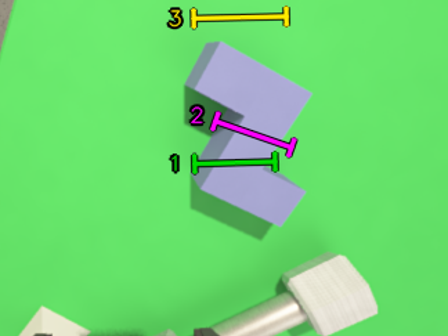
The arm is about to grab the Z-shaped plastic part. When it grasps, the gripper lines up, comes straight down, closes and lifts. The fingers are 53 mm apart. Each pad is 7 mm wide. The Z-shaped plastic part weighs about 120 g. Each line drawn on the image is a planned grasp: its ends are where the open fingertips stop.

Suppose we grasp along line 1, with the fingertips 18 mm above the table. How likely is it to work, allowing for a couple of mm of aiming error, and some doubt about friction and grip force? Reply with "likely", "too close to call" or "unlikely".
likely
